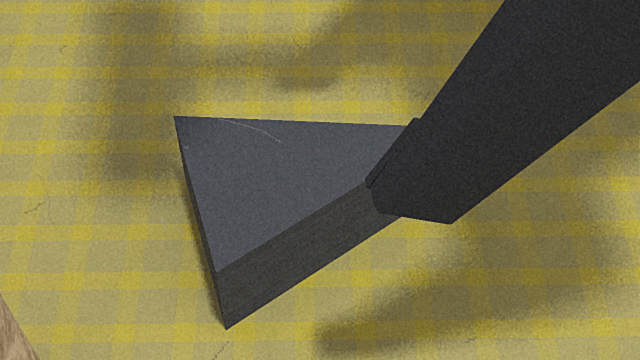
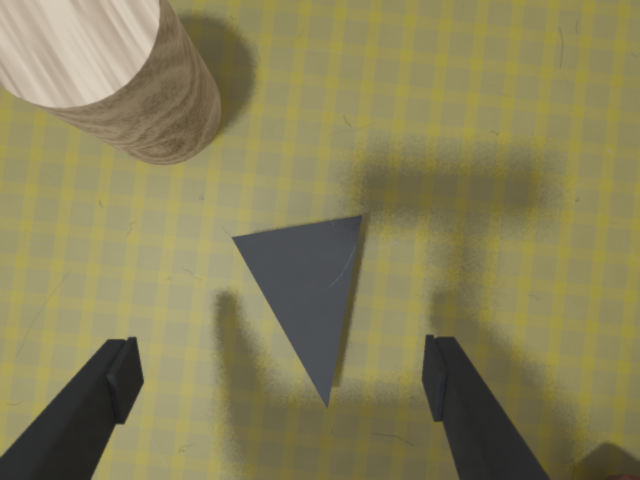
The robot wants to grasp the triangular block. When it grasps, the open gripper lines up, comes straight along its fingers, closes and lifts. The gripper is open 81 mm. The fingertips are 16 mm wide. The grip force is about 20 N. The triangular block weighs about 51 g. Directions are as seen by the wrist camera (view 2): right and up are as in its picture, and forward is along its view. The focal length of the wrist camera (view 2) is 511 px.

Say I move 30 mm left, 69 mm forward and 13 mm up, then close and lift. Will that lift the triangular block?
No.

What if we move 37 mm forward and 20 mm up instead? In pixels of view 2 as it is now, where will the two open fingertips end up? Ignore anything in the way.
(176, 280) and (402, 279)
